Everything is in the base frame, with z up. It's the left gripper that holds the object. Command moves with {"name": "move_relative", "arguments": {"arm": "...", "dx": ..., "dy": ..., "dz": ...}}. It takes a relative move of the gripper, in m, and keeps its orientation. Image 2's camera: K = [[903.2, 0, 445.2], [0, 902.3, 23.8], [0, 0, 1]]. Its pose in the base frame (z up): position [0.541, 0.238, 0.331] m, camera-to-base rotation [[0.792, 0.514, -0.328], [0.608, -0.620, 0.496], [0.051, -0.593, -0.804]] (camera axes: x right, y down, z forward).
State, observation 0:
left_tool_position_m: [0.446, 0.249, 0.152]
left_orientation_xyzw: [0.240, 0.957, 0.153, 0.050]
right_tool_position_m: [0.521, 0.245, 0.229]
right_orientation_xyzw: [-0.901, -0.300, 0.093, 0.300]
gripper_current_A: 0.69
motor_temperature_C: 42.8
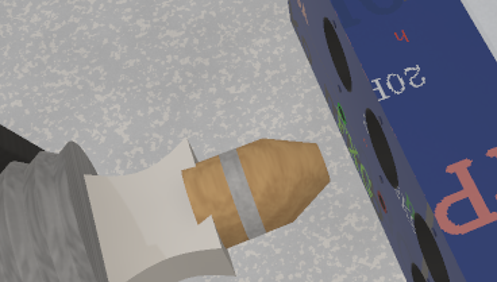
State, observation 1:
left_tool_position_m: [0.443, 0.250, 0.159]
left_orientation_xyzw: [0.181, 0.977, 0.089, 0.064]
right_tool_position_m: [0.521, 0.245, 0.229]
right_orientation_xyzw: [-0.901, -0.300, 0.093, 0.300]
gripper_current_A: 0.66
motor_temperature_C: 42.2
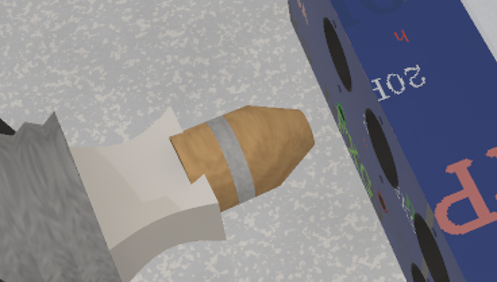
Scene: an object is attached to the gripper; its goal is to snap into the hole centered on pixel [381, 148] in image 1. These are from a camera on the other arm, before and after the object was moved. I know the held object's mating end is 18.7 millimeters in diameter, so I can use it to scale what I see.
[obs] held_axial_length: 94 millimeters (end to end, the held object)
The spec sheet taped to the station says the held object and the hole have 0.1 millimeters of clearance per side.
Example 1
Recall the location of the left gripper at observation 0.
[0.446, 0.249, 0.152]
